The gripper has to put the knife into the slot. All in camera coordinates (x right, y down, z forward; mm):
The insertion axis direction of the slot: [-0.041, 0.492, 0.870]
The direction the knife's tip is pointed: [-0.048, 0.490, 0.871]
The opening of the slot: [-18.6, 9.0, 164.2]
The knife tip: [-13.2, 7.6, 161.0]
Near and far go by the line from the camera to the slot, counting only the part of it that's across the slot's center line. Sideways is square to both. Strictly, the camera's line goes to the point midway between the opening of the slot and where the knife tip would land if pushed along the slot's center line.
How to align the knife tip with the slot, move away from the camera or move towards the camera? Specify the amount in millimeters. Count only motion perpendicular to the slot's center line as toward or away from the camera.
1 mm away
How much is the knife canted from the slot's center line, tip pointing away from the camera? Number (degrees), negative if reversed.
0
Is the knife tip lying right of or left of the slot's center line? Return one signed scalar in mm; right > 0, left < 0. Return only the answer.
5
